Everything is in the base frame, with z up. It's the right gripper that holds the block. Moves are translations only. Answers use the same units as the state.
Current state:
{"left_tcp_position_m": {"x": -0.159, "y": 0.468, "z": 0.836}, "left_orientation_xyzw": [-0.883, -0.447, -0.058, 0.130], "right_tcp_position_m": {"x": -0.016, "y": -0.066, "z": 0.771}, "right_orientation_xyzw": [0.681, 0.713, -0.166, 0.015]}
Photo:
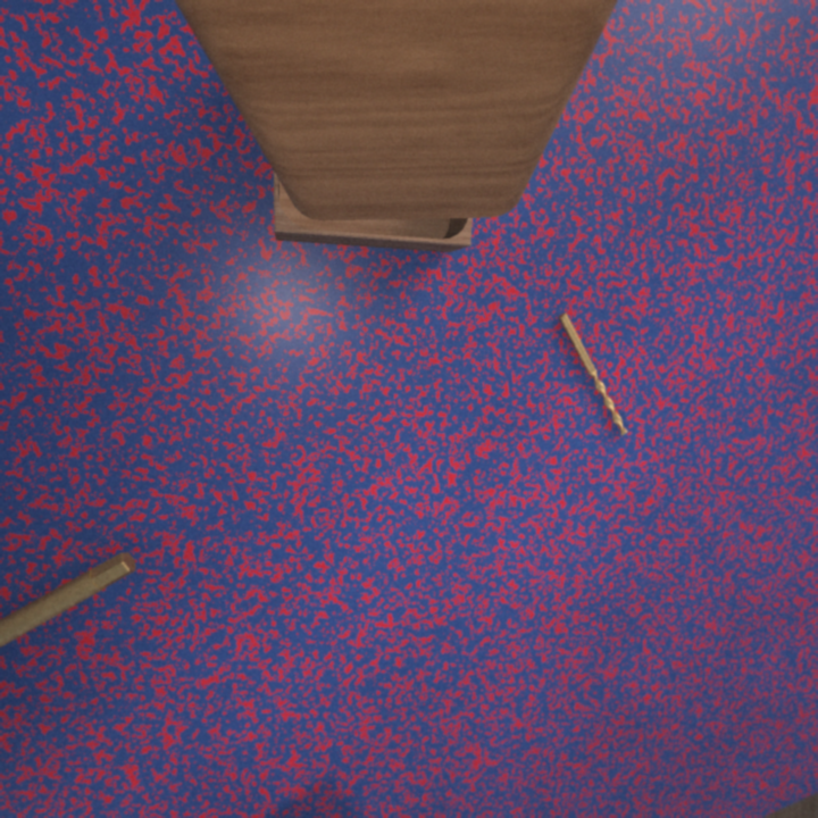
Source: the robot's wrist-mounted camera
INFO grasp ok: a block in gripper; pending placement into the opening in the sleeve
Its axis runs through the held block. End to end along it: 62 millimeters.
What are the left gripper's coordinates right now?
{"x": -0.159, "y": 0.468, "z": 0.836}

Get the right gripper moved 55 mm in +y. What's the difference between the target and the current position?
{"x": 0.000, "y": 0.055, "z": 0.000}
